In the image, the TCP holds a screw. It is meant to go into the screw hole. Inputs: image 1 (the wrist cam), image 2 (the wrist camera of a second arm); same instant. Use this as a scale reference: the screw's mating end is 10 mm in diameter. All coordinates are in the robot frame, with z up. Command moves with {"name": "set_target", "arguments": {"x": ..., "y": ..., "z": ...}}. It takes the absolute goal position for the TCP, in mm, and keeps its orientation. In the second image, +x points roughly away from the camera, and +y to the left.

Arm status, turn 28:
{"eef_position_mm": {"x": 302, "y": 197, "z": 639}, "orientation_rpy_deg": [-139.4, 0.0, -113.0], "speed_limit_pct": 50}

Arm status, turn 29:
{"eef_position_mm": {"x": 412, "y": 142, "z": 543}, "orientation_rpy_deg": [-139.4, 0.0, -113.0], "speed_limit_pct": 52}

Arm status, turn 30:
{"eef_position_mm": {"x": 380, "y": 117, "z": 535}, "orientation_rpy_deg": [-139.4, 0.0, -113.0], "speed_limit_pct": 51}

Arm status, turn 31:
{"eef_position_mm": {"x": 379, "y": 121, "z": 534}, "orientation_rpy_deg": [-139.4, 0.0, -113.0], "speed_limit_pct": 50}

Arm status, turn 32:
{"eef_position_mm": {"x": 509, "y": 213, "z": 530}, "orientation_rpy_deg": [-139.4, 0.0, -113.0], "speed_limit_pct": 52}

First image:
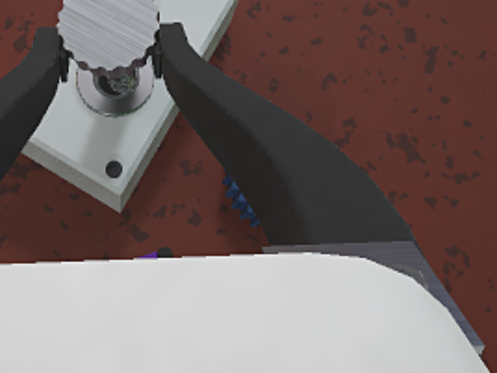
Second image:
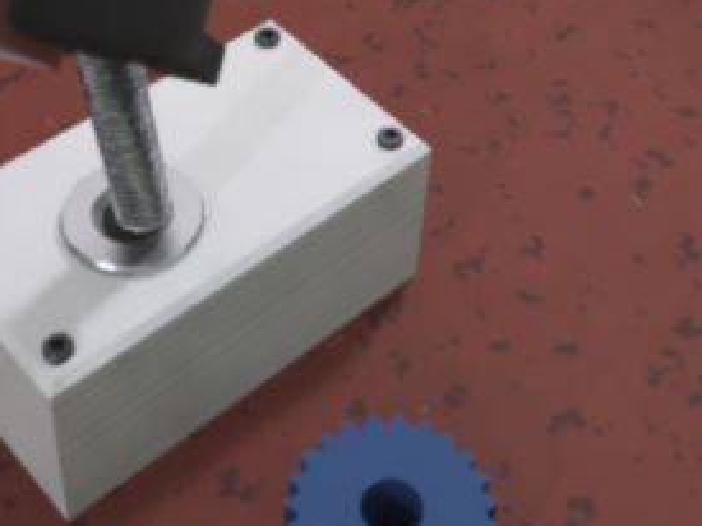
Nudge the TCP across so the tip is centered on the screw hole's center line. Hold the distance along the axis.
{"name": "set_target", "arguments": {"x": 512, "y": 215, "z": 530}}
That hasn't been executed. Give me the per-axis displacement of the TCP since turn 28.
{"x": 207, "y": 16, "z": -109}
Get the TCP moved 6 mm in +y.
{"name": "set_target", "arguments": {"x": 509, "y": 219, "z": 530}}
